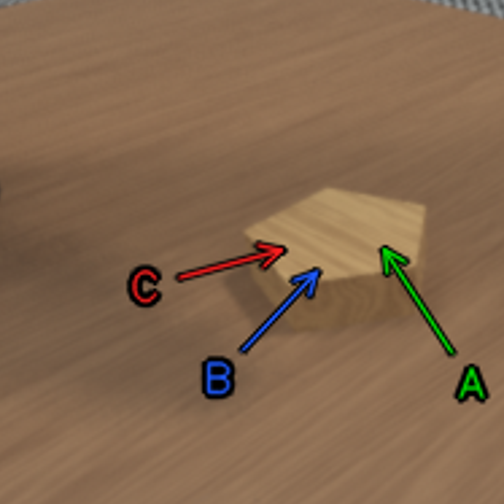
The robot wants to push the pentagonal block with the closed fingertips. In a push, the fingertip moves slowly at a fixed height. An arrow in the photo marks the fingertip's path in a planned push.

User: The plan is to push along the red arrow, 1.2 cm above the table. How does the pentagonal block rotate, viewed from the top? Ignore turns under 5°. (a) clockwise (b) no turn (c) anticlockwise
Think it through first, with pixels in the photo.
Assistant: The push goes from (179, 277) to (281, 250).
In the photo, it goes mostly right.
The center of mass is at (342, 255).
The push's line passes above the center of mass.
Pushing right, above the center of mass, turns it clockwise.
Answer: a
